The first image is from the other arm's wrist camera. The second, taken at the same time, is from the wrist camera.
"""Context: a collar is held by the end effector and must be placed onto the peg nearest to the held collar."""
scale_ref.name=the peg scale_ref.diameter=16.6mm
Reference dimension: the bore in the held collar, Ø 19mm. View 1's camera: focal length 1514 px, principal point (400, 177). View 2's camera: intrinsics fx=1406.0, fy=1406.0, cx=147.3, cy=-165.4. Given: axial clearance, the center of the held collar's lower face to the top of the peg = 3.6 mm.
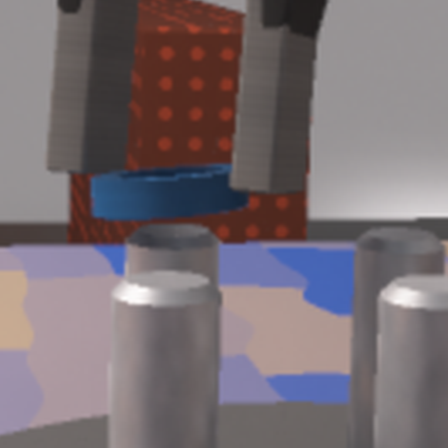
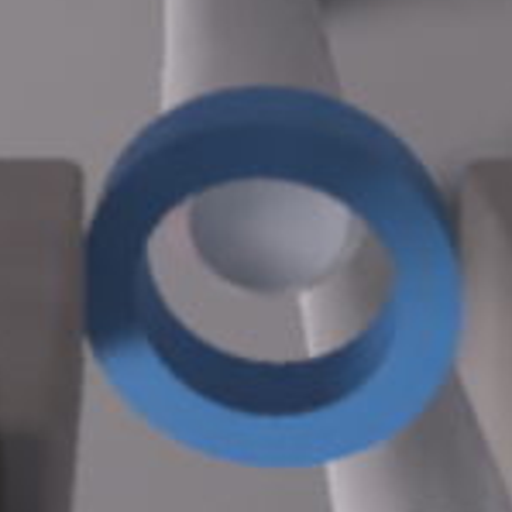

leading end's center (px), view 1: (172, 210)
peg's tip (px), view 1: (173, 229)
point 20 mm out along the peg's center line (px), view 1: (175, 119)
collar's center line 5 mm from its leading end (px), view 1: (170, 182)
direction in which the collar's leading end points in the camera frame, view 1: [0.06, 0.99, 0.09]
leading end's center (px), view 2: (270, 251)
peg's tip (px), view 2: (267, 221)
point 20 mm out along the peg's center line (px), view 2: (288, 381)
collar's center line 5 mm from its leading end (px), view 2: (267, 286)
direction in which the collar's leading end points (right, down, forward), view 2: [0.13, -0.23, 0.96]
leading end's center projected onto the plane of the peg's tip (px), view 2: (267, 226)
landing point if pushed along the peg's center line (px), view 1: (171, 230)
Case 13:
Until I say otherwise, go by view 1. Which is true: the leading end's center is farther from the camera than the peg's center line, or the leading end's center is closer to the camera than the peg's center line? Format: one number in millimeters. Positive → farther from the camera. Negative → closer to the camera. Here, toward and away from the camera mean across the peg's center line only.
-0.4
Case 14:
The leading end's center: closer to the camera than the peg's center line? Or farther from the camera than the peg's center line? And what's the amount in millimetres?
closer, 0.4 mm
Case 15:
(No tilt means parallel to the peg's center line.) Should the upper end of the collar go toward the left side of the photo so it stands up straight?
No
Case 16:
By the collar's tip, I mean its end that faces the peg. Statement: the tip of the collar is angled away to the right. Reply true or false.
true
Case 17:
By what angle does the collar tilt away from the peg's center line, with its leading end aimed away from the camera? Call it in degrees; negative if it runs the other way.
-4.2
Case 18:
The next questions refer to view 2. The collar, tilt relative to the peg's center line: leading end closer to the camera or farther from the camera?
farther
